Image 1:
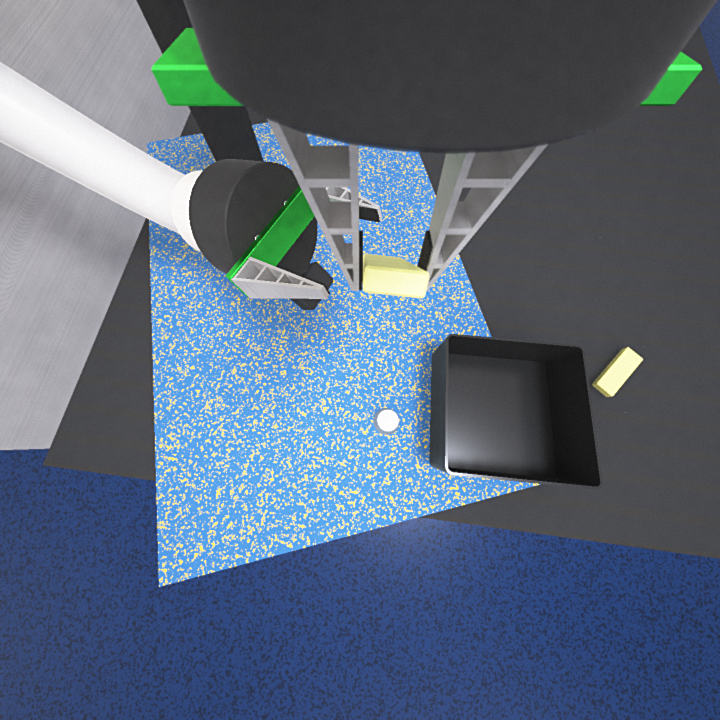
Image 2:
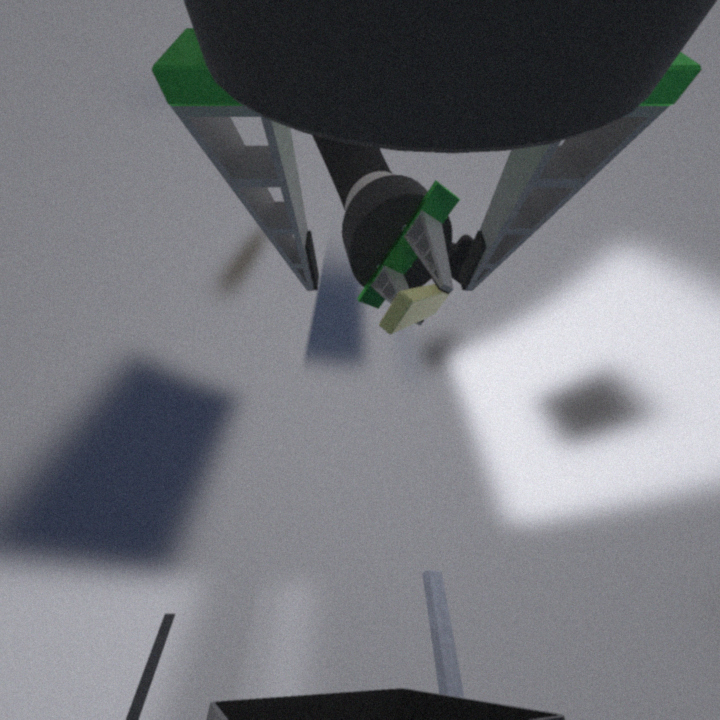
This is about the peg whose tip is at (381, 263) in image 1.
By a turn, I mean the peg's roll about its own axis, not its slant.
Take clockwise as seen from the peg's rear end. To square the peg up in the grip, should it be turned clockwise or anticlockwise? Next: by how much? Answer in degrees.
Anticlockwise, 6 degrees
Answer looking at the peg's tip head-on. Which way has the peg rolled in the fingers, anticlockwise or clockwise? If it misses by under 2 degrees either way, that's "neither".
Anticlockwise
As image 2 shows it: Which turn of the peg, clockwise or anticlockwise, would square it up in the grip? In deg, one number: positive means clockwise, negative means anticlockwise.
+6
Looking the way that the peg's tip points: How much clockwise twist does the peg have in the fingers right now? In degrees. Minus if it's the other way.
+6
